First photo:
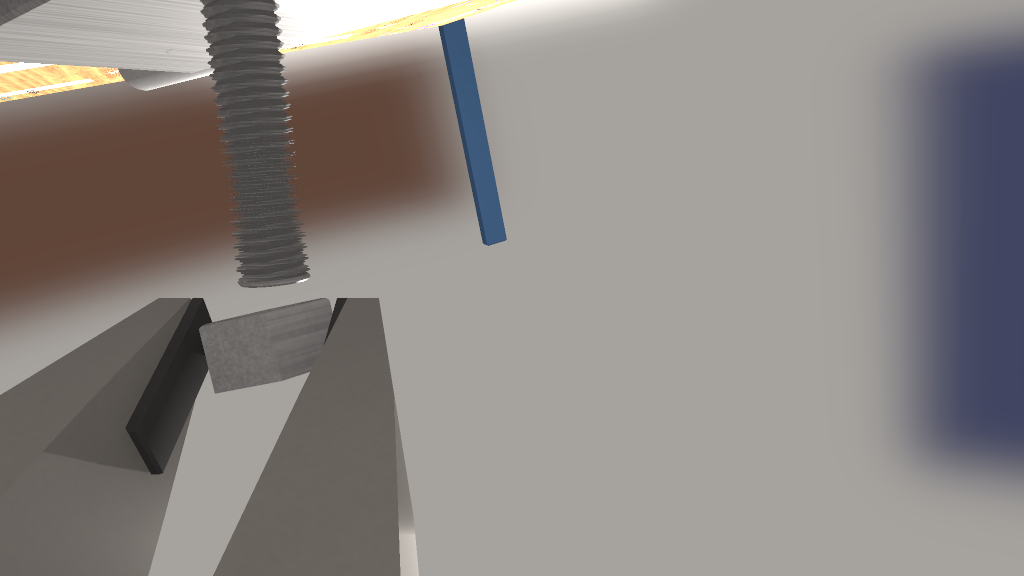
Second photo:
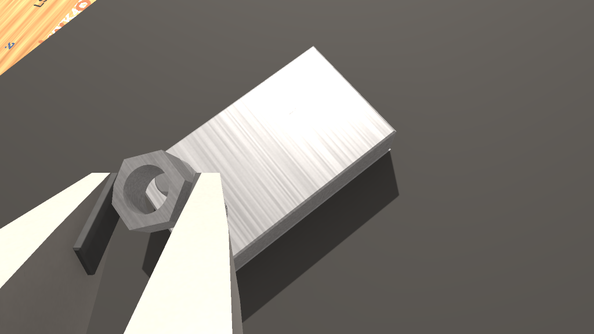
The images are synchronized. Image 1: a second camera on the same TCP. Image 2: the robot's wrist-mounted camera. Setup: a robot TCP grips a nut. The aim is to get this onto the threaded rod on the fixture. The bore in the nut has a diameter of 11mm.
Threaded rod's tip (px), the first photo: [275, 281]
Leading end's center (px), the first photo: [265, 311]
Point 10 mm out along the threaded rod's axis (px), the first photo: [283, 351]
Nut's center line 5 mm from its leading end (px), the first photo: [274, 347]
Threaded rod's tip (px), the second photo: [173, 176]
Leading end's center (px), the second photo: [165, 195]
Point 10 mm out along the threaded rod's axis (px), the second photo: [157, 163]
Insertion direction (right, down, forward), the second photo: [0.07, 0.32, 0.94]
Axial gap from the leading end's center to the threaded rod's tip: 3.0 mm
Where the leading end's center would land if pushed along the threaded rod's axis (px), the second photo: [170, 198]
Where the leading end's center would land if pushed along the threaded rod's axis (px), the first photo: [262, 288]

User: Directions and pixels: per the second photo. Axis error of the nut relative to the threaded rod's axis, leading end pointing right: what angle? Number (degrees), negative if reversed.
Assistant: 8

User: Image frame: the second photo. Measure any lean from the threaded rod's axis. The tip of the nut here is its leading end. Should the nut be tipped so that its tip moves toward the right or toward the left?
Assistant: Its tip should move toward the left.

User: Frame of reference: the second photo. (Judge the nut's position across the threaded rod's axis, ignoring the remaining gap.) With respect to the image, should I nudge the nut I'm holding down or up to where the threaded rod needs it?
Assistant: up

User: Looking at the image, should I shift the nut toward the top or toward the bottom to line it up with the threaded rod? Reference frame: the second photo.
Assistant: Shift it toward the top of the image.

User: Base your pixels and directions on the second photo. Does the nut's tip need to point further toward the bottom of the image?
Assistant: Yes

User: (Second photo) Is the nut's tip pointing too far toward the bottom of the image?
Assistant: No
